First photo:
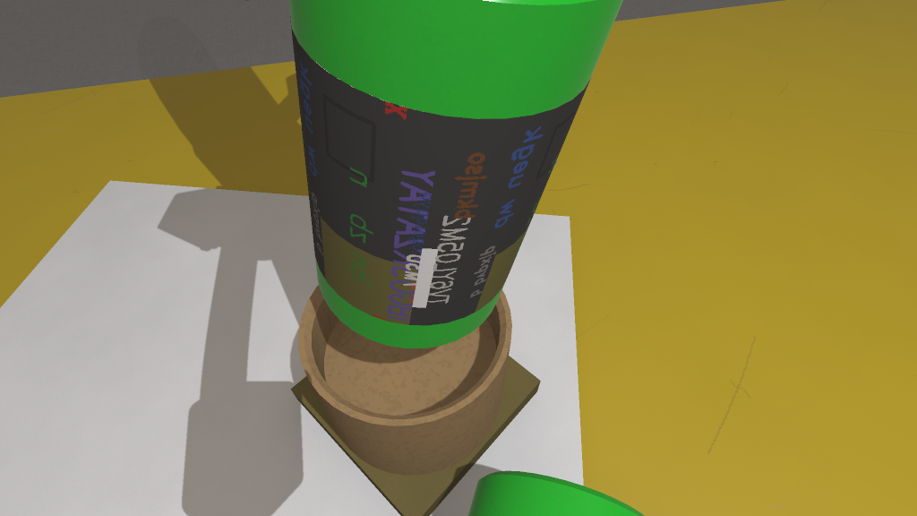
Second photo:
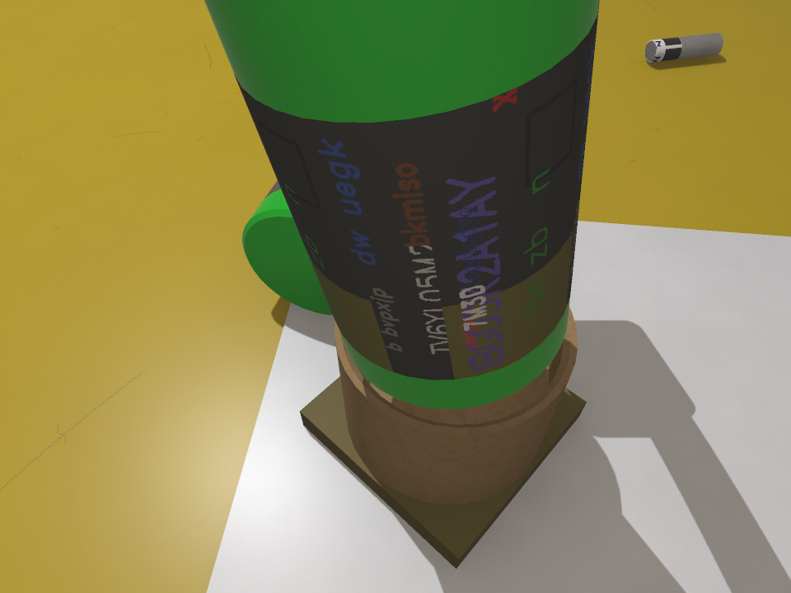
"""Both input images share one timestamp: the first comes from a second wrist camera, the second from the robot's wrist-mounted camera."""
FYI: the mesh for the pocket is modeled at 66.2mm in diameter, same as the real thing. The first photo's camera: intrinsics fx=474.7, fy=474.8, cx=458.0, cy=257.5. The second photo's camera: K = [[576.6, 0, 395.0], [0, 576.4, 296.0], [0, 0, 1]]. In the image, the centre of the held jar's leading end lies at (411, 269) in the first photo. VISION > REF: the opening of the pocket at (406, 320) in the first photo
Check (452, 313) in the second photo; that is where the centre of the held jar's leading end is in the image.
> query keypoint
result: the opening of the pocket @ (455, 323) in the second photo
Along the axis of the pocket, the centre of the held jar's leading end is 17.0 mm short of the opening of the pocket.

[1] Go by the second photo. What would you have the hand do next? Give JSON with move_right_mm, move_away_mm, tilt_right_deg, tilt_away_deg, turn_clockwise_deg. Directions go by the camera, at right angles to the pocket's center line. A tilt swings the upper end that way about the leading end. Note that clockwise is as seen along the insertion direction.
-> {"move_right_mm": 1.0, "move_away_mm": 9.6, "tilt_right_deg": 10, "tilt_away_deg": 1, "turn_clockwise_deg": 0}
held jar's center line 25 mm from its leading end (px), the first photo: (419, 218)
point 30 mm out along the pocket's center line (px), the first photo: (397, 267)
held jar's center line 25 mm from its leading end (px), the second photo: (443, 250)
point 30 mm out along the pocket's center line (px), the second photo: (464, 256)
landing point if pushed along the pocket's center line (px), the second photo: (448, 348)
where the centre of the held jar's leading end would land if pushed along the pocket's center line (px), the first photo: (415, 298)

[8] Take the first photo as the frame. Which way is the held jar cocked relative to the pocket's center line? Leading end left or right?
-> left

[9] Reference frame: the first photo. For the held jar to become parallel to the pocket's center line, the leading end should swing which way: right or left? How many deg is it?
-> 9° right
